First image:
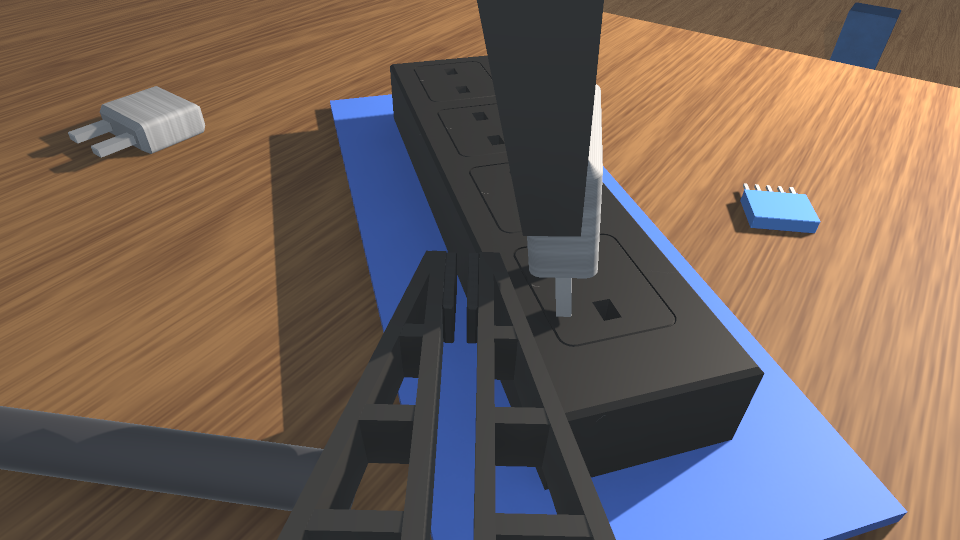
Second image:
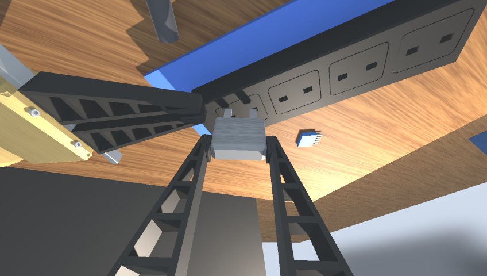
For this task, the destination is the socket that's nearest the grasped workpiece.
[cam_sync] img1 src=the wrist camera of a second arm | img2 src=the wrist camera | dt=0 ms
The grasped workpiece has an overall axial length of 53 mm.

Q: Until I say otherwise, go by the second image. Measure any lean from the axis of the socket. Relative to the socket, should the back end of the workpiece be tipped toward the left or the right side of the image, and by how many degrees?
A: Toward the right side, 6 degrees
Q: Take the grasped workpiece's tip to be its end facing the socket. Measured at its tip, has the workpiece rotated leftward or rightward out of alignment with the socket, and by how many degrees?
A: Rightward, 6°
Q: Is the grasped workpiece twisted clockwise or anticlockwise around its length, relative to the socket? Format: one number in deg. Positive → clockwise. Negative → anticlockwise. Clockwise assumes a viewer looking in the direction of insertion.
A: 24
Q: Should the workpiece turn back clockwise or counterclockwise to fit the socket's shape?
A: counterclockwise
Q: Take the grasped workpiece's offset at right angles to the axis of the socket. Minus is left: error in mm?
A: -1.6 mm
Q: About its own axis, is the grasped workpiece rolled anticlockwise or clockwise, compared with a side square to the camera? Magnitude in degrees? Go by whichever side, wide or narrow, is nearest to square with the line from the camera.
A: 2° anticlockwise
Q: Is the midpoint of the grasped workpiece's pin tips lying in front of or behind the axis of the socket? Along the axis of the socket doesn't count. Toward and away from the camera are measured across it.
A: In front
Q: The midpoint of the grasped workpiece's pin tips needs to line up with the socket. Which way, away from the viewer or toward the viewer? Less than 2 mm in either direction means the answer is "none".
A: Away
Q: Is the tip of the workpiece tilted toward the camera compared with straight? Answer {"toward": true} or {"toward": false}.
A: {"toward": false}
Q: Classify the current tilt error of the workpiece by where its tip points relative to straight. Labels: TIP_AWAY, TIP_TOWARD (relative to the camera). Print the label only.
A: TIP_AWAY
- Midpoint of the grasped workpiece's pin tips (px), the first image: (565, 279)
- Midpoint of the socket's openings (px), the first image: (589, 284)
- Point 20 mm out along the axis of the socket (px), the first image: (600, 228)
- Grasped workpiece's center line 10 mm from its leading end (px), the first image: (565, 254)
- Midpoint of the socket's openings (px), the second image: (242, 114)
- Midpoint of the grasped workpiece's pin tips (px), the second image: (240, 110)
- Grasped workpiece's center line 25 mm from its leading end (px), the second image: (239, 128)
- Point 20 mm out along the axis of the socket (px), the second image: (244, 129)
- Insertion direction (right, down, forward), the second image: [-0.09, -0.77, 0.63]
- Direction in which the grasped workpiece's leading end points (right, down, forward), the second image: [0.02, -0.70, 0.72]
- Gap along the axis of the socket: 2.8 mm
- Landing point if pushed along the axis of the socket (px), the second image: (240, 108)
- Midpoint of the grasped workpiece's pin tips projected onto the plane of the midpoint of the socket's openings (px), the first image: (564, 286)
